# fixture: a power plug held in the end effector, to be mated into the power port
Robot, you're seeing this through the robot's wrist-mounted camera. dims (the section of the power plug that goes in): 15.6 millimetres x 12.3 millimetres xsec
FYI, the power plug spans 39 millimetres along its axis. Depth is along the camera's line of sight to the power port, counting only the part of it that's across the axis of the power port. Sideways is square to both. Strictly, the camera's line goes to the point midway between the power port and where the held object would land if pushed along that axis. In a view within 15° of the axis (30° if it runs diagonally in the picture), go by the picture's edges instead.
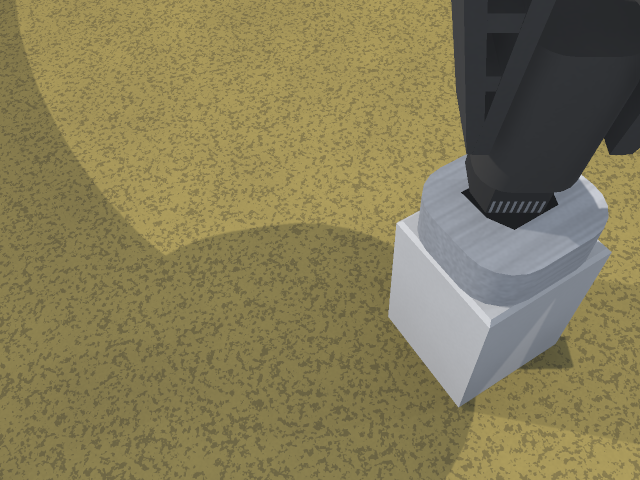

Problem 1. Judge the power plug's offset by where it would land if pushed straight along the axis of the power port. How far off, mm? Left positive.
2 mm
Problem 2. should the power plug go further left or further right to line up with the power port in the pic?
further right
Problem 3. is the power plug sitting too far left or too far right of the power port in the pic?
too far left
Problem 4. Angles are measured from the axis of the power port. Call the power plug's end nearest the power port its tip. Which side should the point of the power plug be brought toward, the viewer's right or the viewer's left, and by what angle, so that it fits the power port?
The viewer's right, 5°
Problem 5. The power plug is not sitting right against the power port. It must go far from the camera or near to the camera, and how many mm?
Far from the camera, by 1 mm.
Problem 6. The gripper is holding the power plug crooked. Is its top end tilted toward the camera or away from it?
toward
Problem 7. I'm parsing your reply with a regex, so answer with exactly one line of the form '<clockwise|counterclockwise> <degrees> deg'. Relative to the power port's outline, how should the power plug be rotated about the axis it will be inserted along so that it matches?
counterclockwise 31 deg
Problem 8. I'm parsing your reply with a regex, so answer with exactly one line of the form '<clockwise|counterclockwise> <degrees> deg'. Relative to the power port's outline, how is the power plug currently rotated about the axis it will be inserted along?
clockwise 31 deg
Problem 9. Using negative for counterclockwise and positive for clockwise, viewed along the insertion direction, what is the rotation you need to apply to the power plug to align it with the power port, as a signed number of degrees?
-31°
